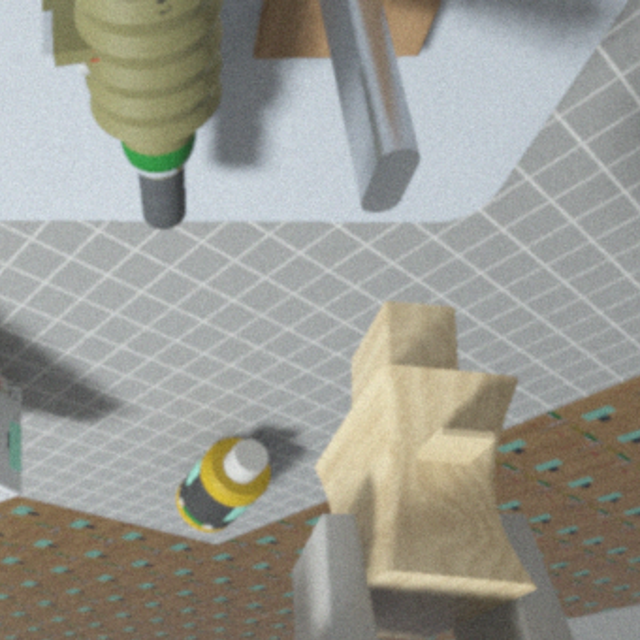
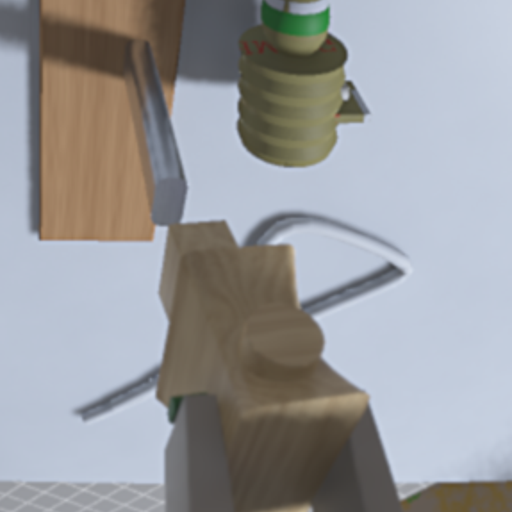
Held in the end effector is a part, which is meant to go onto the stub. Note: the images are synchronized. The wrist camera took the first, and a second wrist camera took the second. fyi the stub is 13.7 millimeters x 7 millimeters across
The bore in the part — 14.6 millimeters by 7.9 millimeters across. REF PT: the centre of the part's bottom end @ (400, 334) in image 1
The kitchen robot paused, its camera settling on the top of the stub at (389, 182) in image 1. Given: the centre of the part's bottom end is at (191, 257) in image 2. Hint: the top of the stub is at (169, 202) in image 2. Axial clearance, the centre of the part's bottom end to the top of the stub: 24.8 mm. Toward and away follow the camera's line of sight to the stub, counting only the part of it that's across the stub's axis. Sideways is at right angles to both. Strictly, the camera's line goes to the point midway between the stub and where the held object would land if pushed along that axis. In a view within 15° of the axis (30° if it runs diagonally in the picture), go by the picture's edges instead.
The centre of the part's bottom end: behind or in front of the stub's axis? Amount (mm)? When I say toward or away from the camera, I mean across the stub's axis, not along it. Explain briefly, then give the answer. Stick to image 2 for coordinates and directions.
Image 2: leading end at (191, 257), stub at (169, 202)
Image 1: leading end at (400, 334), stub at (389, 182)
Let g be the gap along the axis, d the offset away from image 2's camera, and s the offset to the right in image 2
s ≈ 2.0 mm
In image 2 it looks 10.6 mm out along the axis: 0.66 g + 0.75 d - 0.01 s = 10.6
In image 1 it looks 23.4 mm out along the axis: 0.75 g - 0.65 d - 0.13 s = 23.4
Solving: g = 24.9 mm, d = -7.7 mm
Answer: In front, 7.7 mm
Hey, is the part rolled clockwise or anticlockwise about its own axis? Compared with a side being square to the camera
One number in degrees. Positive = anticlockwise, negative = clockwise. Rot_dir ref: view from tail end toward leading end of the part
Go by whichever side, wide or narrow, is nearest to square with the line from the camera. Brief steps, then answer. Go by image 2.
Across its leading end, its midline runs from (162, 260) to (219, 255)
Square to the camera, that would run from (163, 269) to (218, 246)
So it's rolled about 25° clockwise
Answer: -25
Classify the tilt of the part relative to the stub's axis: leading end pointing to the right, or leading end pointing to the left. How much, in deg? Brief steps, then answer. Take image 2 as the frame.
Leading end at (191, 257)
30 mm back along its center line: (243, 386)
If it were straight, that would be at (216, 391)
The difference has a component of 27.3 px to the right
At about 6.23 px/mm, that's 27.3 / 6.23 = 4.4 mm
Its tail end leans asin(4.4 / 30) = 8° that way, so its leading end points to the left
Answer: Left, 8°
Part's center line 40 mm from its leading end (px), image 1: (406, 565)
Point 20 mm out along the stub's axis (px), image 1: (411, 279)
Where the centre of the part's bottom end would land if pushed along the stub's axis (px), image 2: (172, 173)
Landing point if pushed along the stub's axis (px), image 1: (375, 216)
